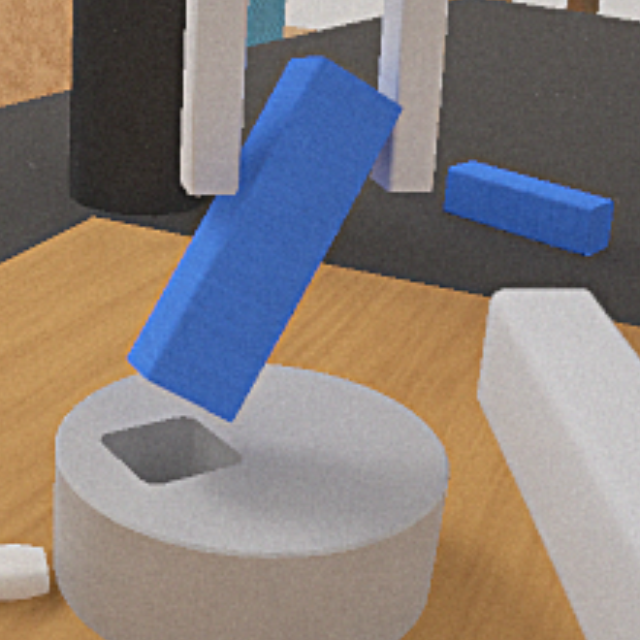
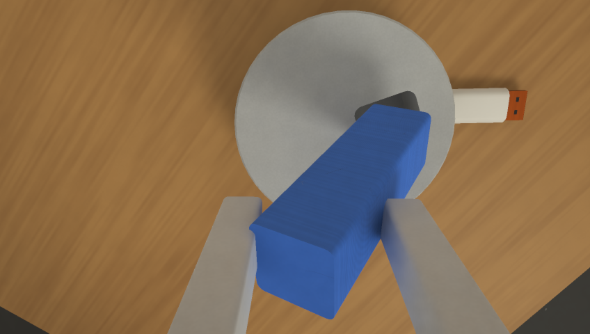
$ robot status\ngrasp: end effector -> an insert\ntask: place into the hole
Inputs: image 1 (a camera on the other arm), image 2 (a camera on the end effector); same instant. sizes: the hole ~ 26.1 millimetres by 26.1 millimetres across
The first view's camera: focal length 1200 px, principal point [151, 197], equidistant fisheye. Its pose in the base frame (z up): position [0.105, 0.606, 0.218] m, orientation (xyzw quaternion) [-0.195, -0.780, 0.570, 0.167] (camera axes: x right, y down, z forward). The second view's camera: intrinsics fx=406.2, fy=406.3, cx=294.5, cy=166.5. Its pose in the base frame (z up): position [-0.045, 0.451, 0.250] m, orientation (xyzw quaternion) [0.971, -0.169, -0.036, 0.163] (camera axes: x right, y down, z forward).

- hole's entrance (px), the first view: [170, 448]
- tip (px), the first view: [178, 390]
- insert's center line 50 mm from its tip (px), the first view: [285, 195]
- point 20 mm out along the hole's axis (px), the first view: [174, 370]
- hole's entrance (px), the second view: [391, 128]
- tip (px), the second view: [397, 135]
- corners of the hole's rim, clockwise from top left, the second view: [352, 109], [413, 88], [429, 146], [370, 166]
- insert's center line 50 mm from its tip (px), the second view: [342, 206]
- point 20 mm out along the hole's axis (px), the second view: [402, 141]
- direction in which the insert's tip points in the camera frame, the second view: [0.51, -0.47, 0.72]
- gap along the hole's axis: 16 mm
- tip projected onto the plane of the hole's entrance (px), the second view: [389, 126]
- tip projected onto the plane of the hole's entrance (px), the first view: [174, 450]

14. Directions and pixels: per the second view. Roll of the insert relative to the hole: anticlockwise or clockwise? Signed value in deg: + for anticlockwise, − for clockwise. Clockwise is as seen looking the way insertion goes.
-20

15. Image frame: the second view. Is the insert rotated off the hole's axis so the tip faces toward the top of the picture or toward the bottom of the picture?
up

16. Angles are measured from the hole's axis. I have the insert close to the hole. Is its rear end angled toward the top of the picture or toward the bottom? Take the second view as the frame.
Bottom

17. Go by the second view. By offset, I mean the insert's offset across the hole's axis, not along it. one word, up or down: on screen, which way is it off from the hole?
up

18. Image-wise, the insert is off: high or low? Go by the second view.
High

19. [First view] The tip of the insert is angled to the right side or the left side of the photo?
It is angled to the left side.

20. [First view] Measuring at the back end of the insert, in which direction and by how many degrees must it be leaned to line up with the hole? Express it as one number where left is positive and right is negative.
+26°

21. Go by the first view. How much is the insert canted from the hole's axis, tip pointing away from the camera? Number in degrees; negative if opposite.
-20

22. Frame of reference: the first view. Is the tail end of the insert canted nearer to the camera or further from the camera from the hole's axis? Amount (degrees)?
further, 20 deg
